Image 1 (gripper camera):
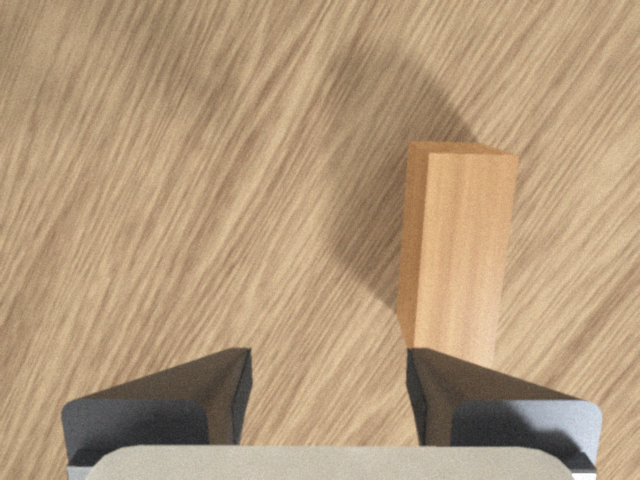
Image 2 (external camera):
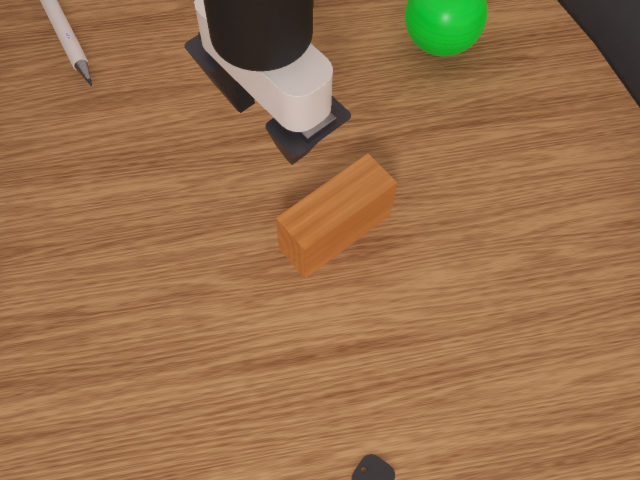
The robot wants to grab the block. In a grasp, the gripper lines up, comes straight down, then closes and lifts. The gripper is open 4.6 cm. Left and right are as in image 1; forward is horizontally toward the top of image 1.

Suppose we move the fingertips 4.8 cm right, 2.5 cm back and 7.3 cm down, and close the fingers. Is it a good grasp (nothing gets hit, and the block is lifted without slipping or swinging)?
Yes.

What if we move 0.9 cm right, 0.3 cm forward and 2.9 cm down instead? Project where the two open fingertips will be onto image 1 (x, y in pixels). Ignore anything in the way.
(289, 316) and (420, 316)

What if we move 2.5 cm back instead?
(255, 436) and (402, 436)

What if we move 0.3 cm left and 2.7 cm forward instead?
(238, 282) and (400, 281)

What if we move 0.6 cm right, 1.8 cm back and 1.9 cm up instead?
(264, 460) and (434, 461)
